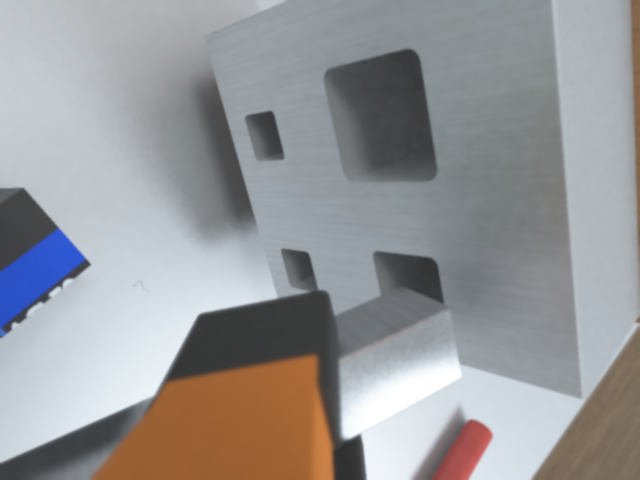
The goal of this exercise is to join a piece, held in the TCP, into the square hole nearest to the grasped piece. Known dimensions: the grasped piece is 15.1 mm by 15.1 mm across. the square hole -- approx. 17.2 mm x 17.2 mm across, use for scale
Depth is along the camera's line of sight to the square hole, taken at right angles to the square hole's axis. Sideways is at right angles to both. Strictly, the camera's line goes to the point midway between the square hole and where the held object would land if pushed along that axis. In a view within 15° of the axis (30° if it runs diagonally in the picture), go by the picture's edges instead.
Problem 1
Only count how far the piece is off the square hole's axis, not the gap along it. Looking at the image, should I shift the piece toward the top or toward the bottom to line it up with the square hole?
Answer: Shift it toward the top of the image.
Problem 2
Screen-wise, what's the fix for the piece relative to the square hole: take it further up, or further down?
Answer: Take it further up on the screen.
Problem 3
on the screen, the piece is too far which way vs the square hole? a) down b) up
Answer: a
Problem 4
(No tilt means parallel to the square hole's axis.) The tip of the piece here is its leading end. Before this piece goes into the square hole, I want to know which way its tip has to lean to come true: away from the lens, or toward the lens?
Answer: Away from the lens
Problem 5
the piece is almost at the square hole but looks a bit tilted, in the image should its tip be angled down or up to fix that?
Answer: its tip should be angled up.
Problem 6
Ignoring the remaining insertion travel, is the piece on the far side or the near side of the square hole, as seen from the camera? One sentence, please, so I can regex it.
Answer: It is on the near side.
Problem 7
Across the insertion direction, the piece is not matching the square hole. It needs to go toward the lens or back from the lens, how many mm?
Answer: Back from the lens, 6.1 mm.
